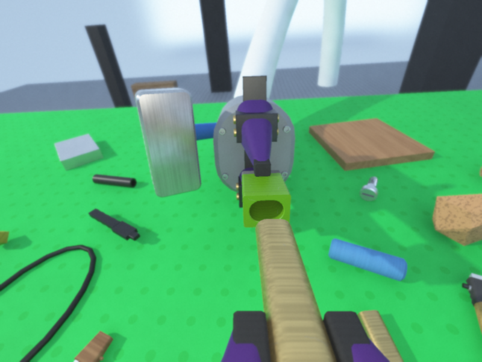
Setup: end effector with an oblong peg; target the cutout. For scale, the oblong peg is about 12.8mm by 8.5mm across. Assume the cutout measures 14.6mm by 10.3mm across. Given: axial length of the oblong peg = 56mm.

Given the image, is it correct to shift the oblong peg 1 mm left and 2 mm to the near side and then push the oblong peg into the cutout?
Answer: Not yet. That move goes the wrong way. Twist the oblong peg 3° counterclockwise, as seen from its tail end. Move the oblong peg 1 mm left and 2 mm to the far side. Then slide it straight in.
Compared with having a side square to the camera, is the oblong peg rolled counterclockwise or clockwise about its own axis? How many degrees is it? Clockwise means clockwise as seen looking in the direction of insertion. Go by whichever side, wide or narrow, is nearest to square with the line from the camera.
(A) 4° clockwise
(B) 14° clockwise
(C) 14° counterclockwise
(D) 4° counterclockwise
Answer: B
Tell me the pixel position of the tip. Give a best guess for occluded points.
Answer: [273, 229]
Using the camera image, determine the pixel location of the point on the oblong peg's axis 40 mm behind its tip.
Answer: [299, 347]
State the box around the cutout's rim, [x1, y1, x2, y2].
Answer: [249, 200, 283, 221]
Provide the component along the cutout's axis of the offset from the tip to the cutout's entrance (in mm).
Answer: 16 mm
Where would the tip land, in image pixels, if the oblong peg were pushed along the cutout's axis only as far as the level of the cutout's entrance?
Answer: [268, 206]
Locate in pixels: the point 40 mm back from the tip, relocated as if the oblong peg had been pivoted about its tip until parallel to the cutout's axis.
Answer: [300, 346]
